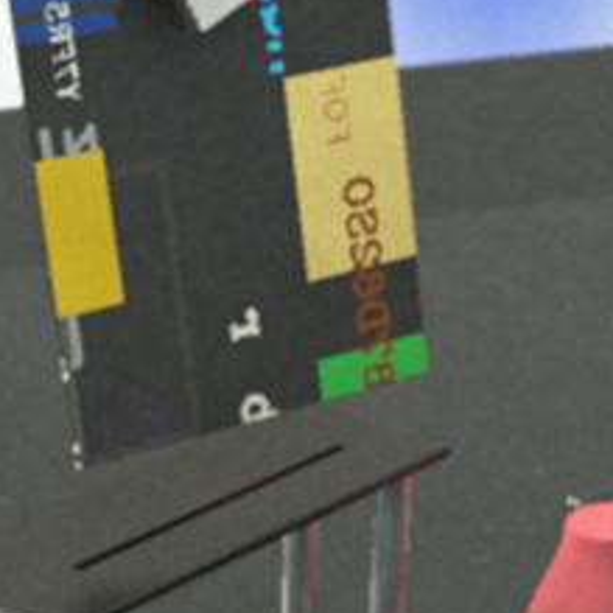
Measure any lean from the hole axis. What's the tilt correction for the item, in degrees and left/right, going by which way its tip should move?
8.4° left

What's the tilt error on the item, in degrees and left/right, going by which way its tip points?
8.4° right

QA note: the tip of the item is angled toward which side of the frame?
Right

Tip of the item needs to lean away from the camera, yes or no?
Yes

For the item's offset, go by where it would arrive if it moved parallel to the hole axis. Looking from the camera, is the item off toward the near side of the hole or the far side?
Far side

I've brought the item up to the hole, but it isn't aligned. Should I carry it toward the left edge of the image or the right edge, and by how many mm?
The left edge, 5.3 mm

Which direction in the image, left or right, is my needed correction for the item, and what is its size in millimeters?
Left, 5.3 mm

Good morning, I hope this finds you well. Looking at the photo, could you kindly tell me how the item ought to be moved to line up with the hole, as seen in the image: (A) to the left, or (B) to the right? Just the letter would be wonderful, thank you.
A
